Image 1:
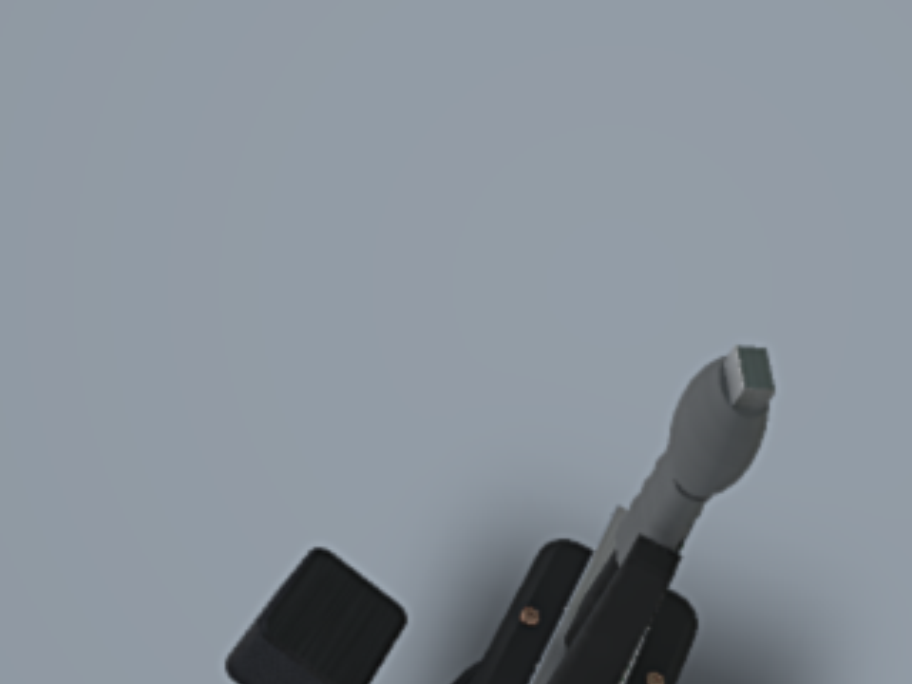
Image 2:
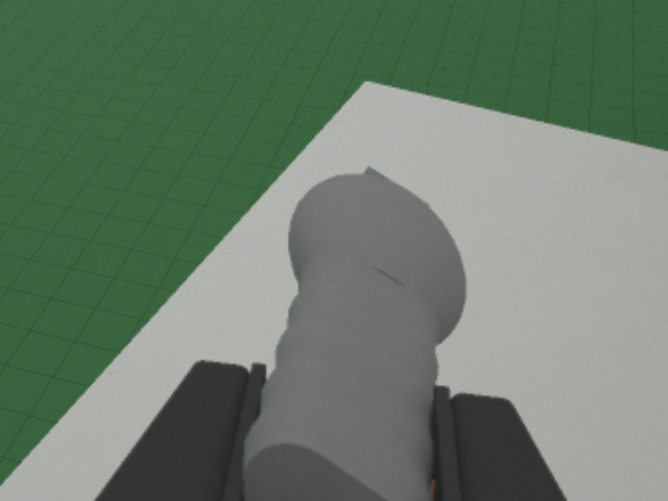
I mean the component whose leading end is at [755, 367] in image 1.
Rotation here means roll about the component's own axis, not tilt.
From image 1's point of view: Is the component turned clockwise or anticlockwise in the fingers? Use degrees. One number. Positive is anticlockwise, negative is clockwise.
29

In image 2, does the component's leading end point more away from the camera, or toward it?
away

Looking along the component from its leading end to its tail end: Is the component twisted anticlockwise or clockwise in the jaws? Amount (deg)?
29° anticlockwise

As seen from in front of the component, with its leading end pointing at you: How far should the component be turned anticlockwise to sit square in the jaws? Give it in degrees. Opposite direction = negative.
-29
